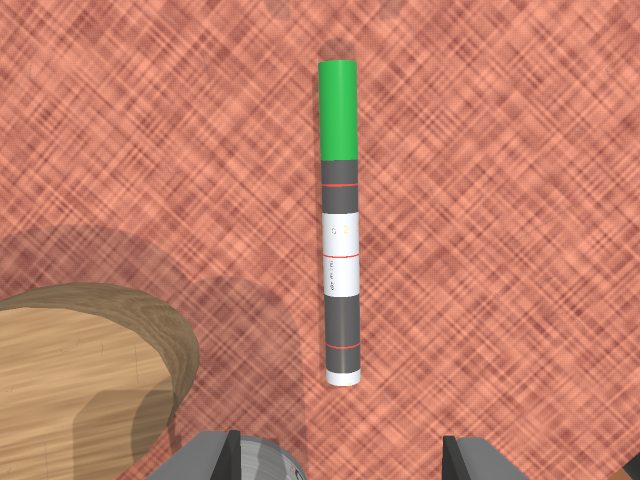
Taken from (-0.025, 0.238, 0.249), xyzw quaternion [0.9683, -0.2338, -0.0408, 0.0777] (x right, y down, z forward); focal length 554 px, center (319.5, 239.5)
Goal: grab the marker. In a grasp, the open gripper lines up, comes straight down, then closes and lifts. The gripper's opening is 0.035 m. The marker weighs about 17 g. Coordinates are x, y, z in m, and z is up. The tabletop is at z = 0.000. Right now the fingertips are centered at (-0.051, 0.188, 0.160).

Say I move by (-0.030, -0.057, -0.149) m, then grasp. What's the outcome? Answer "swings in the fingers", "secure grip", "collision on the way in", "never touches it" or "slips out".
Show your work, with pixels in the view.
Open fingertips: (302, 408) and (378, 410)
Their height above the table: 0.011 m
Way in: clear.
Between the pads: nothing. They close 0.007 m to the side of it.
Answer: never touches it

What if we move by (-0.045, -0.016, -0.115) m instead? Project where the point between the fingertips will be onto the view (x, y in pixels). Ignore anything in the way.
(259, 377)
